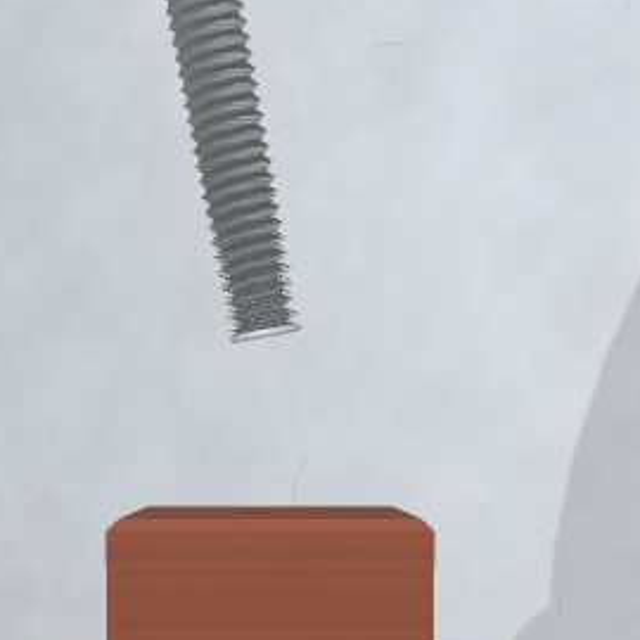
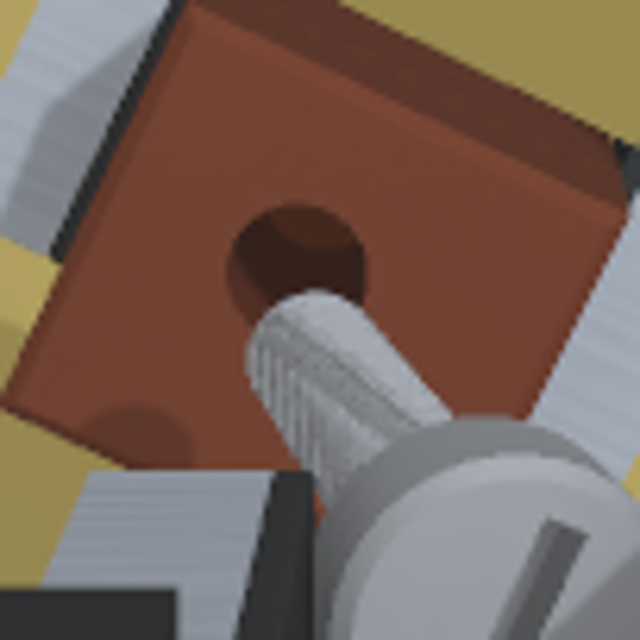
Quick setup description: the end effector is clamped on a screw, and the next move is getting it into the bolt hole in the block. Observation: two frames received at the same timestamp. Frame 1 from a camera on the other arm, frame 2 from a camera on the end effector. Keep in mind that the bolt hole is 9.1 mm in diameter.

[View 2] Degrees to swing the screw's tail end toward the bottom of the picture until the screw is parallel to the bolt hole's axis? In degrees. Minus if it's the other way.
0

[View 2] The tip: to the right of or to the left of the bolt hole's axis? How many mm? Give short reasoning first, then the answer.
Tip at (313, 356), bolt hole at (297, 274)
Gap along the axis ≈ 18.5 mm
Pushed straight in, it lands at (328, 292)
Its miss has a component of 31.3 px to the right
Scale that way ≈ 15.69 px/mm
Offset = 31.3 / 15.69 = 2.0 mm
Answer: 2.0 mm right

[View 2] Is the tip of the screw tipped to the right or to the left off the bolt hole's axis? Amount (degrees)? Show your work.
Tip at (313, 356)
50 mm back along its center line: (492, 608)
If it were straight, that would be at (249, 613)
The difference has a component of 242.0 px to the right
At about 23.53 px/mm, that's 242.0 / 23.53 = 10.3 mm
Its tail end leans asin(10.3 / 50) = 12° that way, so its tip points to the left
Answer: 12° left

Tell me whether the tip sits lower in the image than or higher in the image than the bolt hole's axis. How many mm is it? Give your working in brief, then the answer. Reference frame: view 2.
Tip at (313, 356), bolt hole at (297, 274)
Gap along the axis ≈ 18.5 mm
Pushed straight in, it lands at (328, 292)
Its miss has a component of 18.7 px toward the bottom of the picture
Scale that way ≈ 15.4 px/mm
Offset = 18.7 / 15.4 = 1.2 mm
Answer: 1.2 mm lower
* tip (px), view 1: (266, 337)
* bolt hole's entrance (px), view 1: (288, 512)
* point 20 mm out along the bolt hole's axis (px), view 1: (288, 322)
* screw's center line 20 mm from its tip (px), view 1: (230, 143)
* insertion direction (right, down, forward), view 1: [0.00, 1.00, 0.06]
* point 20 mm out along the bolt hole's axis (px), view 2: (276, 341)
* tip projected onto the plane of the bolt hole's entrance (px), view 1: (266, 512)
